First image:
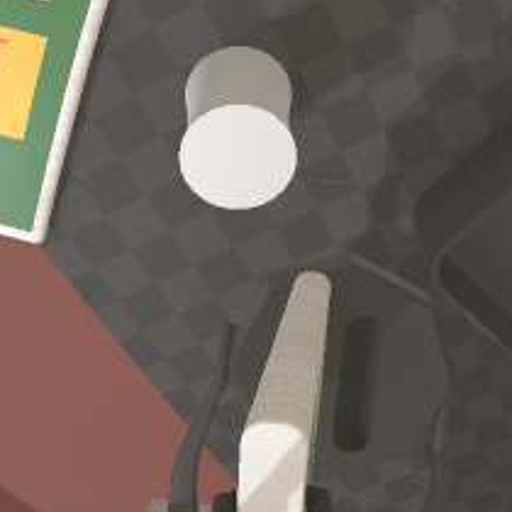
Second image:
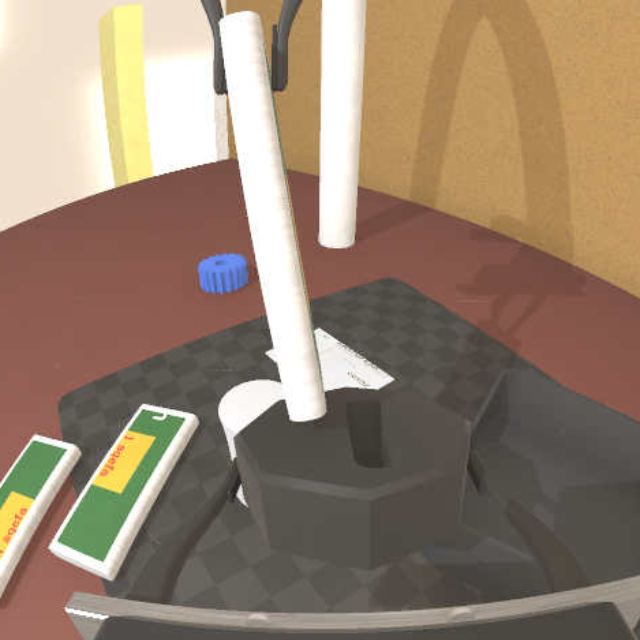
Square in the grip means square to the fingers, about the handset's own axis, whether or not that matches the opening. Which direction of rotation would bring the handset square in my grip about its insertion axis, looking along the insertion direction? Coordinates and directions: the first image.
Counterclockwise
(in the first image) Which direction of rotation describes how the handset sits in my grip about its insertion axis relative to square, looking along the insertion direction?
Clockwise
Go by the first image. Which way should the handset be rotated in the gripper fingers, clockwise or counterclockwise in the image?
Counterclockwise
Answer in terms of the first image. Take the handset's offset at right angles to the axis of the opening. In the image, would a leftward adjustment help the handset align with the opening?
No
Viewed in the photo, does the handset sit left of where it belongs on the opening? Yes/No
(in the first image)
Yes
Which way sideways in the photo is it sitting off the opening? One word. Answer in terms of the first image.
left
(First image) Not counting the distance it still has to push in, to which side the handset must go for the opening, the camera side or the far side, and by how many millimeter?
To the far side, 21.3 mm.
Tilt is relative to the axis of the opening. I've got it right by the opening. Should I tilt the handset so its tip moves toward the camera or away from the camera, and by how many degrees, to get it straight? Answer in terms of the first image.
Tip toward the camera, 2°
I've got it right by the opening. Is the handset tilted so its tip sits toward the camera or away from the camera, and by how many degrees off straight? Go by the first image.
Tip away from the camera, 2°
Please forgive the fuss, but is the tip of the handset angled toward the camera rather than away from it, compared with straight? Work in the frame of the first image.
No
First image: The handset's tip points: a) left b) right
b
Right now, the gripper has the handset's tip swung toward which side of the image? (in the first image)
Right
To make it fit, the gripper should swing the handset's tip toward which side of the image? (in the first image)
Left
